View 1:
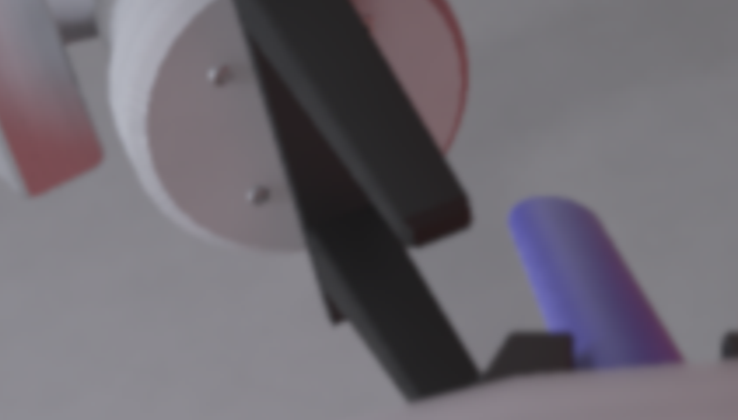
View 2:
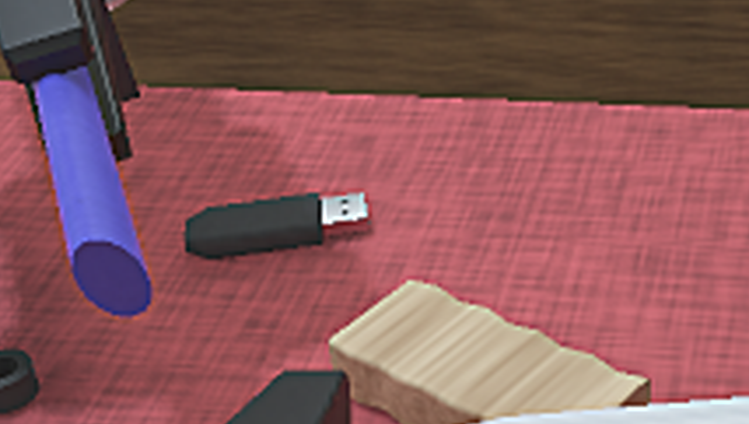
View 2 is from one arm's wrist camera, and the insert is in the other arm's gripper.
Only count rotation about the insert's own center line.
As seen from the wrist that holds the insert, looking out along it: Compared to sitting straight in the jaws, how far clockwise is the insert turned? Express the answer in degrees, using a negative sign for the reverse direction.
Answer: 17

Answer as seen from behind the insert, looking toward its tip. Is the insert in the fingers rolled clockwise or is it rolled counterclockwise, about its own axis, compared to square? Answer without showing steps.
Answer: Clockwise

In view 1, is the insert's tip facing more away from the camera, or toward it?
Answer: Away
